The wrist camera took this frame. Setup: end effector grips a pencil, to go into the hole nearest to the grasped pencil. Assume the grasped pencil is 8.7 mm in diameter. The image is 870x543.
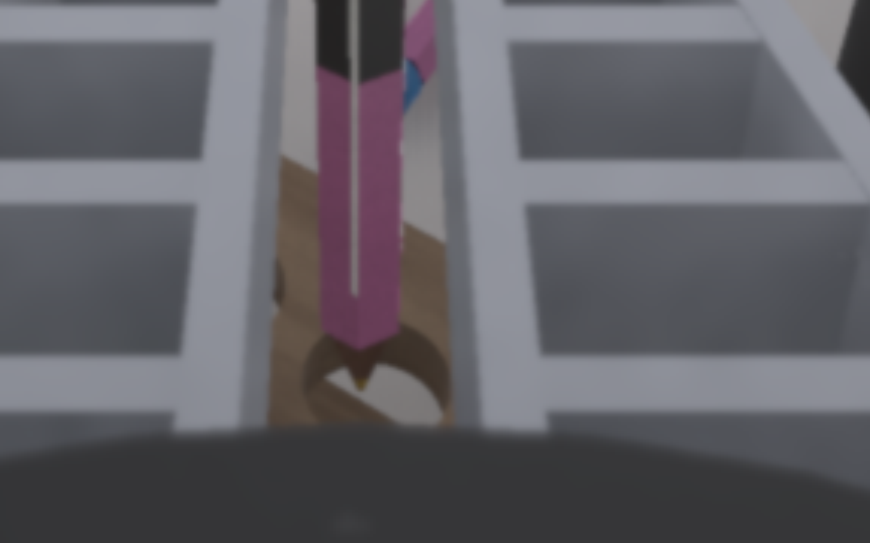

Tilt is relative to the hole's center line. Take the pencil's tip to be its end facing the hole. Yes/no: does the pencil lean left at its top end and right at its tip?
yes

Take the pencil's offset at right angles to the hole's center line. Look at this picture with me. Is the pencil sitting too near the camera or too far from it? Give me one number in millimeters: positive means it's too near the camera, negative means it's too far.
+1.8 mm

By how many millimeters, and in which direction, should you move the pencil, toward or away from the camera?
1.8 mm away from the camera

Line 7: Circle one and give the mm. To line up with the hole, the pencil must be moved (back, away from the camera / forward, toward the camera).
Back, away from the camera, 1.8 mm

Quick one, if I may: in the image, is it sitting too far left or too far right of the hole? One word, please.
left

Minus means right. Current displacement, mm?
1.5 mm

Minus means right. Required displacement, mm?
-1.5 mm
